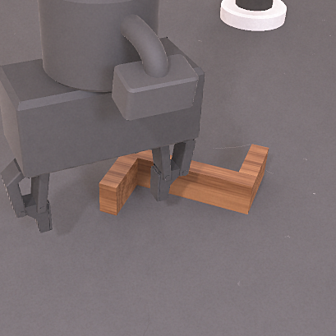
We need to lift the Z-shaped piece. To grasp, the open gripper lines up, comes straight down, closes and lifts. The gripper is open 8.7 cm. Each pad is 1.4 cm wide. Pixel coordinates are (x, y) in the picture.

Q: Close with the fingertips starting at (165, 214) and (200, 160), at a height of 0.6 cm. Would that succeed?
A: Yes.
